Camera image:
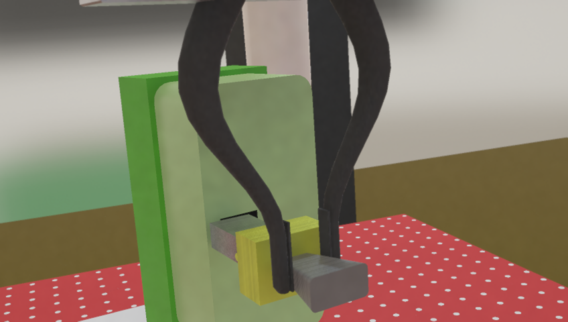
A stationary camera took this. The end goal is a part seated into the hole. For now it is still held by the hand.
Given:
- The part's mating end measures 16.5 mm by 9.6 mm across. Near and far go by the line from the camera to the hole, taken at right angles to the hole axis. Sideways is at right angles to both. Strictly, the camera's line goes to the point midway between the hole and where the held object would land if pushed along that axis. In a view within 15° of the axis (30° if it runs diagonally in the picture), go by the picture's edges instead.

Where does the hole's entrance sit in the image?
[240, 226]

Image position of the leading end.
[229, 230]

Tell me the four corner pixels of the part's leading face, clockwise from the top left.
[209, 222], [246, 214], [248, 237], [211, 246]

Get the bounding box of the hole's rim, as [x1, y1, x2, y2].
[220, 209, 259, 243]

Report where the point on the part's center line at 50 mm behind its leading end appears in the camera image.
[300, 267]

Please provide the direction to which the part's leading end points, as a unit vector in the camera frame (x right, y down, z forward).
[-0.52, -0.14, 0.84]

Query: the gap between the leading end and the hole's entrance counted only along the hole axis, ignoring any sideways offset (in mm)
2.2 mm

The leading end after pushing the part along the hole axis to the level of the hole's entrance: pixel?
[226, 229]

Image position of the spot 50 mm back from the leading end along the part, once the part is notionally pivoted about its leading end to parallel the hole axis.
[308, 263]

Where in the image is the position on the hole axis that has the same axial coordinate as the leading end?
[242, 227]

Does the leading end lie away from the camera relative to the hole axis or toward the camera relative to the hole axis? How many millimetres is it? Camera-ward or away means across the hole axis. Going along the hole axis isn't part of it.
Toward, 5.3 mm

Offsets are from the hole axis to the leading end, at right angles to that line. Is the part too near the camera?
Yes

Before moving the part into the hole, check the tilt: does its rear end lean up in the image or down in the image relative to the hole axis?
Down

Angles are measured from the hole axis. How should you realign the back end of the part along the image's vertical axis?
Tilt it up

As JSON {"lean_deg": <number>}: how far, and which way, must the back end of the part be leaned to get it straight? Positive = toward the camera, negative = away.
{"lean_deg": -3}

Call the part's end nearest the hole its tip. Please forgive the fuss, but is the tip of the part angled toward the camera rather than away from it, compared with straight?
No

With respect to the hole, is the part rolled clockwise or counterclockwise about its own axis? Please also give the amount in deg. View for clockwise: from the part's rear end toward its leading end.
0 degrees

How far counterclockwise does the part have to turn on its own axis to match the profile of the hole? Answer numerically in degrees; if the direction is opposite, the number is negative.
0

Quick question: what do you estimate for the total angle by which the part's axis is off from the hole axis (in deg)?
4 degrees

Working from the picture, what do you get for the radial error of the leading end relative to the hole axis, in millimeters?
6.0 mm
